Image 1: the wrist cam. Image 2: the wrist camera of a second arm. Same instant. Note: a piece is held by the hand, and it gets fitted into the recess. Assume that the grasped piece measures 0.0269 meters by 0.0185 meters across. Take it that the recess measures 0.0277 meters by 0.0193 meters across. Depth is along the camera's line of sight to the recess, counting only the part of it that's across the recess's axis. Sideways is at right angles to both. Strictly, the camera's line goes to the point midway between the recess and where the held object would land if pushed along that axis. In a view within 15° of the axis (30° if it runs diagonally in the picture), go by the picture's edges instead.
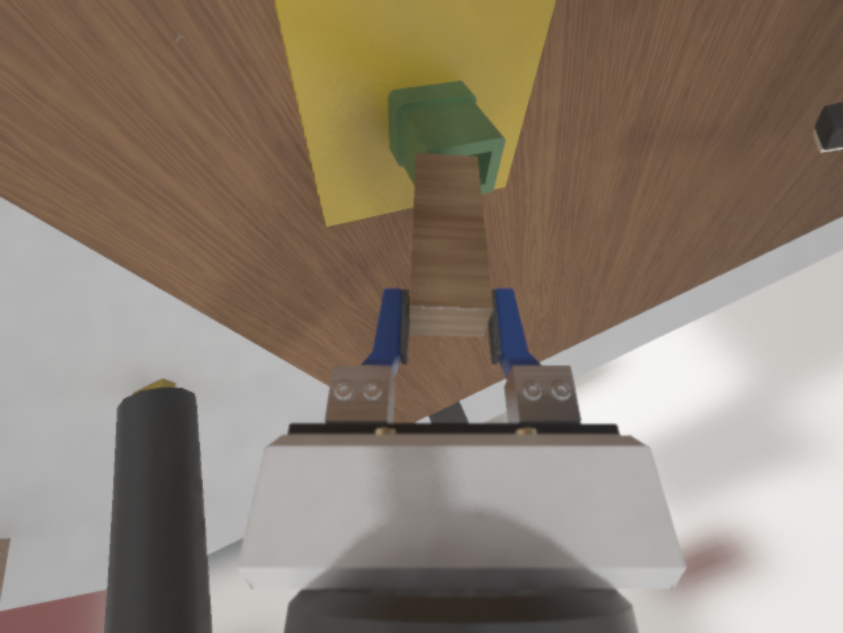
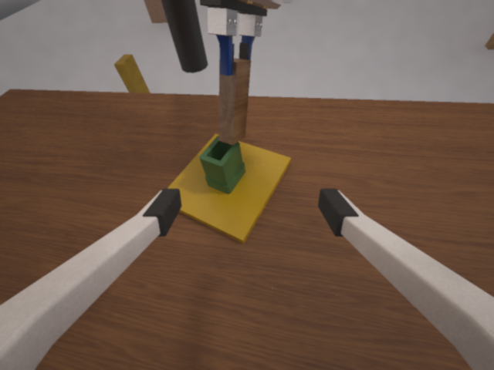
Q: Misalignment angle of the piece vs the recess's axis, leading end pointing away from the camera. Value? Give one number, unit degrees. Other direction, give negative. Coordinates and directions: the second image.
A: -17.7
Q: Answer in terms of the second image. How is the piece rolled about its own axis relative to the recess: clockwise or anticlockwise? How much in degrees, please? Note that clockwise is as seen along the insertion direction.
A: 0.1° clockwise
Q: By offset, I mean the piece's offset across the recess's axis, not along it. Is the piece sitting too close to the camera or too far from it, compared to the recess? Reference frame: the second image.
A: Too far
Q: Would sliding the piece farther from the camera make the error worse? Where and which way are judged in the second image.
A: Yes
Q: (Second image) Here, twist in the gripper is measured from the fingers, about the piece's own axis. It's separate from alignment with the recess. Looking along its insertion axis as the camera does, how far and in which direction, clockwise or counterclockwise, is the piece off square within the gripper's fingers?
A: It's 3.9° clockwise off square in the fingers.
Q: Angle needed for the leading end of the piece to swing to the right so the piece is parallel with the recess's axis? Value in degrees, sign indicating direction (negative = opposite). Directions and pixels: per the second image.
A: 13.1
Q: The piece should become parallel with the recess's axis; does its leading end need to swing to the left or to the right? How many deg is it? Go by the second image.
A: 13.1° right
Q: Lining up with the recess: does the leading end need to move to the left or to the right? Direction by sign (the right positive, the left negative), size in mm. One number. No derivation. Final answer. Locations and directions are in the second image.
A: -16.6
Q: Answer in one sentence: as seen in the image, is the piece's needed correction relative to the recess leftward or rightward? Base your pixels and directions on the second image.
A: Its needed correction is leftward.
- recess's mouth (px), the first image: (463, 173)
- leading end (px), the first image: (444, 172)
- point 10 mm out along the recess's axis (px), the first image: (472, 186)
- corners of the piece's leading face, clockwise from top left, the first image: (415, 152), (477, 156), (470, 190), (414, 187)
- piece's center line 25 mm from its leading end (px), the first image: (445, 211)
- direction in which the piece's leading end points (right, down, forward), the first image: [0.00, -0.84, 0.54]
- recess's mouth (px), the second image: (219, 150)
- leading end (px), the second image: (232, 139)
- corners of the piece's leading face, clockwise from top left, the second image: (218, 140), (231, 133), (245, 137), (232, 145)
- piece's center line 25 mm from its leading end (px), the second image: (233, 117)
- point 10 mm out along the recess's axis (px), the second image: (218, 143)
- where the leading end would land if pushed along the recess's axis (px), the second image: (233, 144)
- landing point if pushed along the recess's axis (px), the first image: (437, 162)
